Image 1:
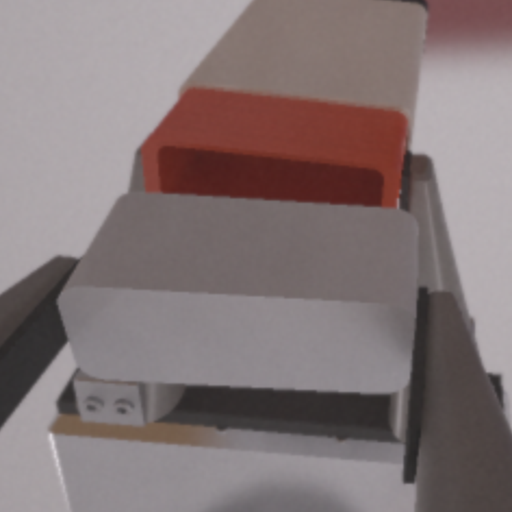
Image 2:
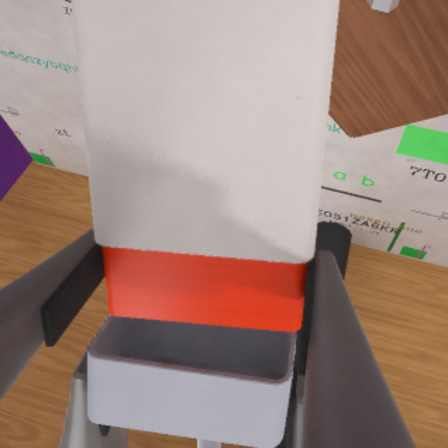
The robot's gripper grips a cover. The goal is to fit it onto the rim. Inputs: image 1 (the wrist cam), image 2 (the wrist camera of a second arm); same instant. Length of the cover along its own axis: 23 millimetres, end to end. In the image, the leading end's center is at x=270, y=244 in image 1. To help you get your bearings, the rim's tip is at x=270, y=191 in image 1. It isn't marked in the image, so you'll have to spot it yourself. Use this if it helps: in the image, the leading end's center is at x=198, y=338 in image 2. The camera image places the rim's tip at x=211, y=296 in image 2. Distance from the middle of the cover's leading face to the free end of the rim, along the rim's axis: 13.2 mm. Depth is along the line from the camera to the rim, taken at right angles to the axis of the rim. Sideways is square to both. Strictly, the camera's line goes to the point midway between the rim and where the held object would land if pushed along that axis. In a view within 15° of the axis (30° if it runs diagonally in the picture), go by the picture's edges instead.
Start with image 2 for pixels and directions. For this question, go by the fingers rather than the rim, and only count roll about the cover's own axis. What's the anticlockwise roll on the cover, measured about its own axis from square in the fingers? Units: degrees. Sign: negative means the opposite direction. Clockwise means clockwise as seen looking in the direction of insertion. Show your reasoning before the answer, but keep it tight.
Across its leading end, its midline runs from x=102, y=324 to x=295, y=352
Square in the fingers, that would run from x=102, y=323 to x=295, y=352
So it's rolled about 0°
Answer: 0
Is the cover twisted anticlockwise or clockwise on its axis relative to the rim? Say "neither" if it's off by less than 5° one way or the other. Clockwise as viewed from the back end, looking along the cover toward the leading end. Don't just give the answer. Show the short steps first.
Across its leading end, its midline runs from x=102, y=324 to x=295, y=352
Matched to the rim, that would run from x=101, y=325 to x=295, y=350
So it's rolled about 1° anticlockwise
Answer: neither
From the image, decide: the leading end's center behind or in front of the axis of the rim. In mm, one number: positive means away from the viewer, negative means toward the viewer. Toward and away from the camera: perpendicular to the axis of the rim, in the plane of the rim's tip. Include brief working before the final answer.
Leading end at x=198, y=338, rim at x=211, y=296
Gap along the axis ≈ 13.2 mm
Pushed straight on, it lands at x=198, y=304
Its miss has a component of 5.7 px toward the viewer
Scale that way ≈ 2.47 px/mm
Offset = 5.7 / 2.47 = 2.3 mm
Answer: -2.3
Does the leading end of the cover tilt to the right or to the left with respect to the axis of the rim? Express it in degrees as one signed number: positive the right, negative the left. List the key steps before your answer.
Leading end at x=198, y=338
20 mm back along its center line: x=194, y=390
If it were straight, that would be at x=198, y=385
The difference has a component of 4.4 px to the left
At about 3.26 px/mm, that's 4.4 / 3.26 = 1.3 mm
Its back end leans asin(1.3 / 20) = 4° that way, so its leading end points to the right
Answer: 4
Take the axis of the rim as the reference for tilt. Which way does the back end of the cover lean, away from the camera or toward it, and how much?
Toward the camera, 4 degrees.
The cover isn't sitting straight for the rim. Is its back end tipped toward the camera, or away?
Toward
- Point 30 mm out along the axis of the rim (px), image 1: x=228, y=291
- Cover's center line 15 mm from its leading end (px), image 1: x=253, y=304
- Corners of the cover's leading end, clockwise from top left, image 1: x=111, y=188, x=420, y=209, x=411, y=294, x=129, y=278
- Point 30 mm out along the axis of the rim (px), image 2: x=211, y=370
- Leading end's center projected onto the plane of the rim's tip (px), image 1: x=285, y=205
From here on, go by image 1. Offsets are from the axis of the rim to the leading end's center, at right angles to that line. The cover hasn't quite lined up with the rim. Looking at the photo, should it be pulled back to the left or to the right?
It should be pulled back to the left.
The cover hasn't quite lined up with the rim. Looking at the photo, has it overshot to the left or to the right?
It has overshot to the right.
